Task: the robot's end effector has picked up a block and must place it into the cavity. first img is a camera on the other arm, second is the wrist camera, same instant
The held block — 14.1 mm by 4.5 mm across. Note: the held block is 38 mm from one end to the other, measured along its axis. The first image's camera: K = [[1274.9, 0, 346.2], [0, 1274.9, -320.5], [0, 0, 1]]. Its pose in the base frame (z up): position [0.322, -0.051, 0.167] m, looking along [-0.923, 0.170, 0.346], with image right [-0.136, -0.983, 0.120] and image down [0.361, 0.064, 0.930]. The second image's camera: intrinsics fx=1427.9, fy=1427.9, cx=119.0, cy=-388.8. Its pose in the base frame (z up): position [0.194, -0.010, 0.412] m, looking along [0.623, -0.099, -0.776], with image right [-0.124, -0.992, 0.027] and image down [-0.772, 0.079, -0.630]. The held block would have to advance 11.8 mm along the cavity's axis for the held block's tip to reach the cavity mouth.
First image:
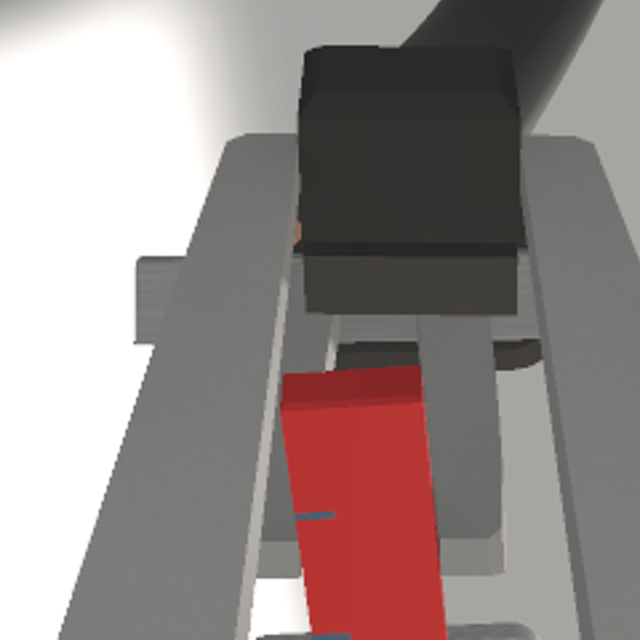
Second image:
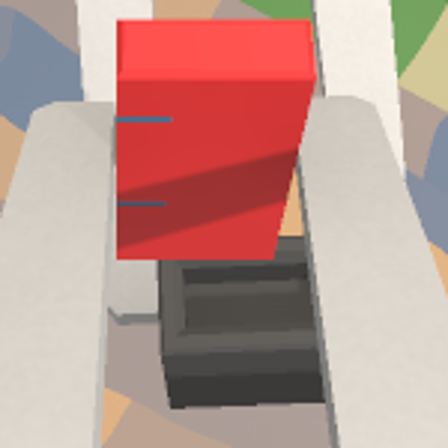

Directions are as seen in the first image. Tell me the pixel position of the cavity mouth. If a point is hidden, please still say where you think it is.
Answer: (410, 276)

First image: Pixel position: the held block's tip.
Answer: (350, 384)

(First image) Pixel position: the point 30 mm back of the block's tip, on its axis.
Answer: (377, 607)

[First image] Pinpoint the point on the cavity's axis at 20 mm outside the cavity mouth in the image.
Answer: (412, 432)

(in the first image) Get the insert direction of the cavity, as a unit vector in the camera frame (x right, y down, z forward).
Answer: [-0.02, -0.95, -0.32]

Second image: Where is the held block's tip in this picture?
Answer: (193, 235)

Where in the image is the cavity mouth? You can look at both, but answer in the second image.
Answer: (260, 291)

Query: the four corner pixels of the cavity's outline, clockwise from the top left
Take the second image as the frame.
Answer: (182, 265), (334, 258), (341, 317), (184, 324)

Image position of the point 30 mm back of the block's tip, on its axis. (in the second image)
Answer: (209, 95)

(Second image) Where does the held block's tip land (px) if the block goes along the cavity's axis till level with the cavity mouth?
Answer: (197, 275)

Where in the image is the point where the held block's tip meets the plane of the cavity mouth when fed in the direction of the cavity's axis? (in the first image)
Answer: (348, 289)

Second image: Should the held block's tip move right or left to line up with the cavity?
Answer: right

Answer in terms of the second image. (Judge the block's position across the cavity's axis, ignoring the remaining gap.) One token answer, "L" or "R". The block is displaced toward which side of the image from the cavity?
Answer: L

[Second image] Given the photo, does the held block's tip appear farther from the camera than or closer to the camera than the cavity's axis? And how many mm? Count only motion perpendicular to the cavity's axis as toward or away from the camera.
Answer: farther, 1.5 mm

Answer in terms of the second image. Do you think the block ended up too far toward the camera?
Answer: No

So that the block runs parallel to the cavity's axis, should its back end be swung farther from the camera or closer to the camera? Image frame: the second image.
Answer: closer

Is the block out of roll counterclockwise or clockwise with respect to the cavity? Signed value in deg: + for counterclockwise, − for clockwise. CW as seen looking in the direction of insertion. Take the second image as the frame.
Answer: -1

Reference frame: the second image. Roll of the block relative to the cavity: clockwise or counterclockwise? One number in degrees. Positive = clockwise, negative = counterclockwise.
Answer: 1

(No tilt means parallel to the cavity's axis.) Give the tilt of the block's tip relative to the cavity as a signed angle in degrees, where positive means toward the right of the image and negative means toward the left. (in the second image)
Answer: -4°

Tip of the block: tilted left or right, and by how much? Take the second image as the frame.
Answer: Left by 4°
